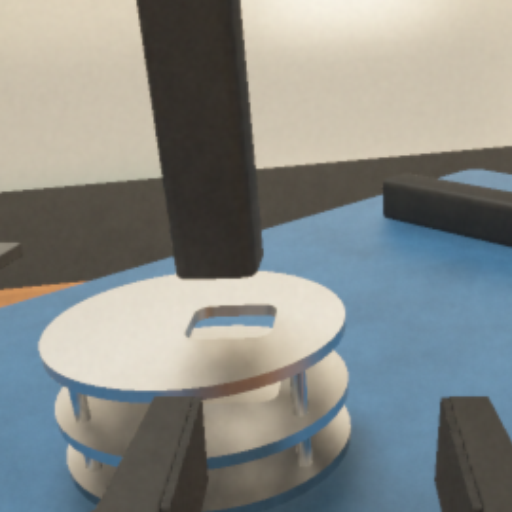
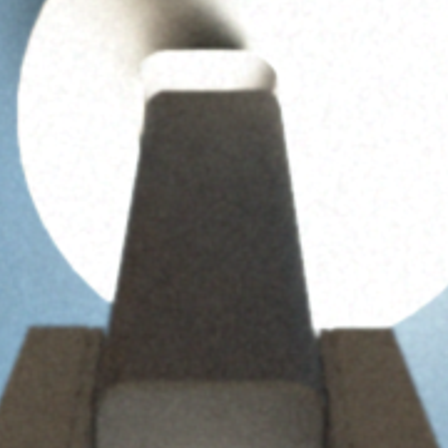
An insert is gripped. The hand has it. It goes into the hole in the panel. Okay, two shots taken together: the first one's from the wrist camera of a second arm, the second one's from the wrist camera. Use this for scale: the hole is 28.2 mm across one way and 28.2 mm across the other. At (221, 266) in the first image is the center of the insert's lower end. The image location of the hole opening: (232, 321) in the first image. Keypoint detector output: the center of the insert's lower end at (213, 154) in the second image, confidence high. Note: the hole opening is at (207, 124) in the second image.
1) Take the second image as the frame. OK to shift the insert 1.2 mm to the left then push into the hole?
Yes. It's already straight, so go ahead.
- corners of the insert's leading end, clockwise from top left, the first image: (191, 255), (263, 252), (254, 277), (176, 280)
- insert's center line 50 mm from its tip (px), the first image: (201, 98)
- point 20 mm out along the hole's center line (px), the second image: (207, 157)
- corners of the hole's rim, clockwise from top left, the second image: (133, 52), (281, 52), (277, 192), (137, 192)
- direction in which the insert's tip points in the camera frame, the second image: [0.01, -0.47, 0.88]
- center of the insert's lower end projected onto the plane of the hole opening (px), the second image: (213, 122)
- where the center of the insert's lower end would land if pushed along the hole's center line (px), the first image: (228, 321)
